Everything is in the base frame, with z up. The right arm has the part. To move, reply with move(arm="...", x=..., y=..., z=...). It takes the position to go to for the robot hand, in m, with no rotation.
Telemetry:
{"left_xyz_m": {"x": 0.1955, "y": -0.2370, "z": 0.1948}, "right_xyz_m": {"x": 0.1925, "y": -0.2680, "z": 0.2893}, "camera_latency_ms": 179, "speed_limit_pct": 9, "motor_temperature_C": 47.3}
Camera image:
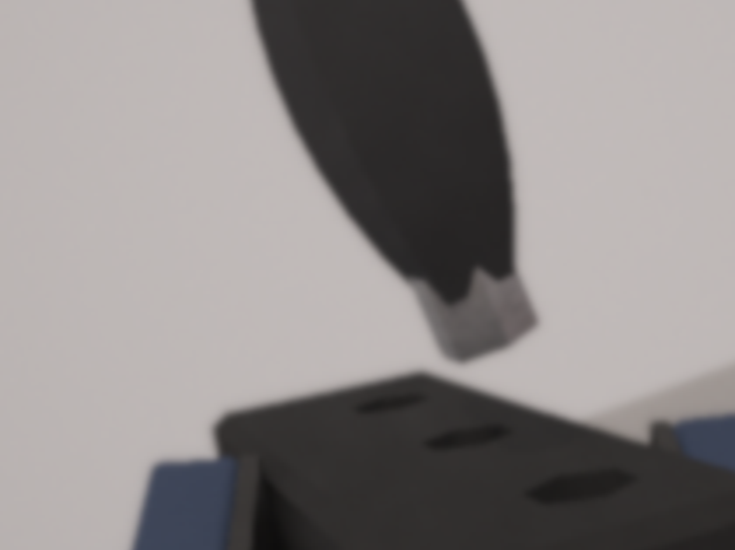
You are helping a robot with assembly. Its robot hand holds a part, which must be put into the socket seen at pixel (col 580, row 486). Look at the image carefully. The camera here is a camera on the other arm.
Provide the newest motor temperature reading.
47.3 C
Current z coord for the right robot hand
0.2893 m
